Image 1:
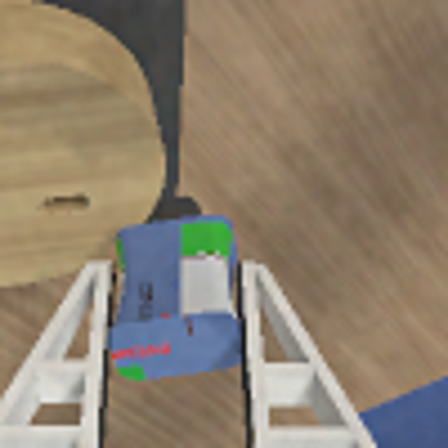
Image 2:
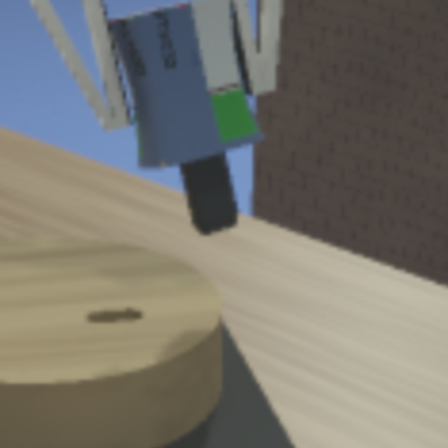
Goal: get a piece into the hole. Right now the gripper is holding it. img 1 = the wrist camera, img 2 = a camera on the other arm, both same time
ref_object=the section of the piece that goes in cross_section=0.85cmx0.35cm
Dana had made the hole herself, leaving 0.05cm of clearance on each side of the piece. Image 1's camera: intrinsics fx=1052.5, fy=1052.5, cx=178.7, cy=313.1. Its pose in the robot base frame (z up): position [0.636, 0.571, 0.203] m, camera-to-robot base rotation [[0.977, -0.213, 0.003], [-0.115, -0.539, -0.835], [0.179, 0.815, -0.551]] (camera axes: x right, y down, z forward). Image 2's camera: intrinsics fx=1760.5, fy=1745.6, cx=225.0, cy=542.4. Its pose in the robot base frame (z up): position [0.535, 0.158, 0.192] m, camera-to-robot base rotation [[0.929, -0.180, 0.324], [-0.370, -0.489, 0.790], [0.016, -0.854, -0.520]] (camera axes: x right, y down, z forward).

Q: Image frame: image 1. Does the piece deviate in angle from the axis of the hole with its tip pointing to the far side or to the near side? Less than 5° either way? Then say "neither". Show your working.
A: If it were straight, the piece would be seen about 51° from end-on
It's seen about 35° from end-on
Its tail end leans 51 - 35 = 16° to the near side, so its tip points to the far side
Answer: far side
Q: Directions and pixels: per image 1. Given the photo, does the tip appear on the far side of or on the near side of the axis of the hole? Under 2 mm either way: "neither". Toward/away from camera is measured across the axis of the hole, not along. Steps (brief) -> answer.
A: Image 1: tip at (177, 203), hole at (64, 205)
Image 2: tip at (218, 230), hole at (114, 315)
Let g be the gap along the axis, d the offset away from image 1's camera, and s the offset to the right in image 1
s ≈ 20.6 mm
In image 1 it looks 2.5 mm out along the axis: 0.76 g + 0.65 d - 0.04 s = 2.5
In image 2 it looks 14.3 mm out along the axis: 0.91 g - 0.39 d + 0.11 s = 14.3
Solving: g = 10.3 mm, d = -6.9 mm
Answer: near side
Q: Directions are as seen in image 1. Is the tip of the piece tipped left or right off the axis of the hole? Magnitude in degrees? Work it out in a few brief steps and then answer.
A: Tip at (177, 203)
30 mm back along its center line: (176, 312)
If it were straight, that would be at (209, 340)
The difference has a component of 28.3 px left
At about 6.12 px/mm, that's 28.3 / 6.12 = 4.6 mm
Its tail end leans asin(4.6 / 30) = 9° that way, so its tip points right
Answer: right, 9°
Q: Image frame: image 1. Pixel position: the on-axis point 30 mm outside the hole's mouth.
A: (85, 334)
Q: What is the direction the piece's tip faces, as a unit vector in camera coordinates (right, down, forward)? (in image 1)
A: [0.00, -0.66, 0.75]
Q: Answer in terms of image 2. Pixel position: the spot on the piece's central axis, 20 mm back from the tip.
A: (192, 114)
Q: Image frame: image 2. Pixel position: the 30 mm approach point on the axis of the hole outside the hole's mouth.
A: (111, 142)
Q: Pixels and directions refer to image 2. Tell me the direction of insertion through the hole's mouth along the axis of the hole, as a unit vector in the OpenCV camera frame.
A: [-0.02, 0.85, 0.52]
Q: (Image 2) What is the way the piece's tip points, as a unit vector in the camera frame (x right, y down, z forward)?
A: [0.22, 0.92, 0.33]
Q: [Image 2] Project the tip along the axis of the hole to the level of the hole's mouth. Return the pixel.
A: (217, 285)
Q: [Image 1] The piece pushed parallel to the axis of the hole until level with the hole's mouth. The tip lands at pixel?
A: (167, 161)
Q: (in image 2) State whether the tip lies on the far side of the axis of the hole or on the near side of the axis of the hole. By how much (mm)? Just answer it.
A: far side, 12.8 mm
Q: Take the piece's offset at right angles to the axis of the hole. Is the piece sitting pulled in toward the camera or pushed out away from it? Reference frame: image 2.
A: Pushed out away from the camera, 12.8 mm.
